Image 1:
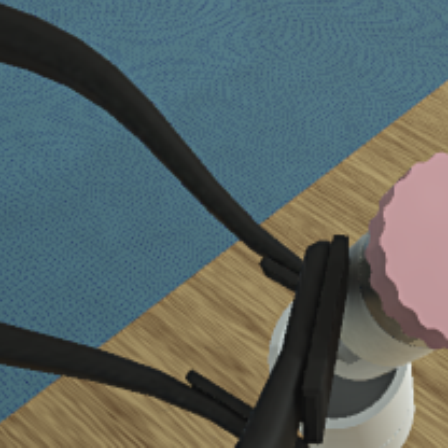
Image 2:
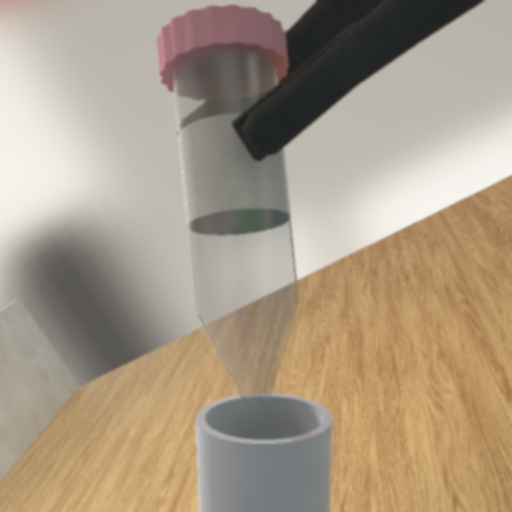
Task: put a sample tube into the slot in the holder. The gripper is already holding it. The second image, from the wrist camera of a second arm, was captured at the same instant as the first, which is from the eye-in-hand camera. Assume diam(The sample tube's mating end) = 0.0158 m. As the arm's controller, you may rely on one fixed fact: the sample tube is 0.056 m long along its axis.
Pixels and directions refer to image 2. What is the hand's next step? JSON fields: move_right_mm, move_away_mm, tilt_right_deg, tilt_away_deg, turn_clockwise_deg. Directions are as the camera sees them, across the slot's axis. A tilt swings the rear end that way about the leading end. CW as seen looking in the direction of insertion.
{"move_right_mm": 1.1, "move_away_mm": 1.4, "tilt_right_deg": 6, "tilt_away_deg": -20, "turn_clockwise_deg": 0}
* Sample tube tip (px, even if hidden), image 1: (333, 335)
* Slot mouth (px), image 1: (339, 351)
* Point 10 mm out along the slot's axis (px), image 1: (333, 333)
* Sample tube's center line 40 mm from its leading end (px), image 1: (421, 276)
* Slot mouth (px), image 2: (264, 416)
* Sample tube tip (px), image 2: (257, 401)
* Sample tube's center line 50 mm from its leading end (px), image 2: (224, 77)
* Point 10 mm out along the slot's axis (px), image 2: (264, 354)
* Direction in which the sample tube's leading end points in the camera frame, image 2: [0.10, 0.99, -0.03]
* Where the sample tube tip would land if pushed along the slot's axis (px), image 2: (257, 419)
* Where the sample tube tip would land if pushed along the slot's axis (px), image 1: (335, 340)

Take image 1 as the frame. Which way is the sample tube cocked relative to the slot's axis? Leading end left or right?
Left

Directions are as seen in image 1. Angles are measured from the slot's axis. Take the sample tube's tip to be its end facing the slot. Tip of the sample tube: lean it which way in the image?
Right
